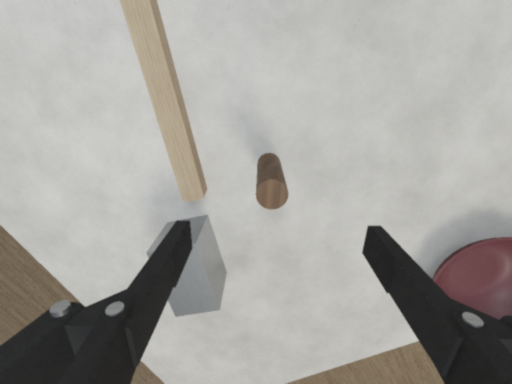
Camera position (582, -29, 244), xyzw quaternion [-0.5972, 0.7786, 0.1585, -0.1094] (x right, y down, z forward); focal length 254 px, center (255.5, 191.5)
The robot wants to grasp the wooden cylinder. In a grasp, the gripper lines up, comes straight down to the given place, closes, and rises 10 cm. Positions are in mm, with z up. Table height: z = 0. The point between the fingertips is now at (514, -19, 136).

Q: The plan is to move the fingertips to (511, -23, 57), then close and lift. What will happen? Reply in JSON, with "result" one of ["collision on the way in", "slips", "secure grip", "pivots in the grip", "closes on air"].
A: {"result": "secure grip"}

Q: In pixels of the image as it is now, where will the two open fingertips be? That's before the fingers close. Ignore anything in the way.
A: (222, 182) and (330, 185)

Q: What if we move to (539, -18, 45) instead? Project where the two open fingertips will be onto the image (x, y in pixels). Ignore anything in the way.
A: (207, 147) and (315, 150)

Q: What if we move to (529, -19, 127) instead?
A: (185, 200) and (354, 204)

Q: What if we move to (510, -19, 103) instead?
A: (207, 211) and (345, 214)

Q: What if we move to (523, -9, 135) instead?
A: (166, 222) and (339, 227)

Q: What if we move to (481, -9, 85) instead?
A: (212, 238) and (328, 242)

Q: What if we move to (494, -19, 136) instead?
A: (204, 266) and (368, 271)

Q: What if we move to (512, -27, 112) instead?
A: (215, 212) and (362, 216)

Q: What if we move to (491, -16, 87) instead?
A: (215, 226) and (336, 229)
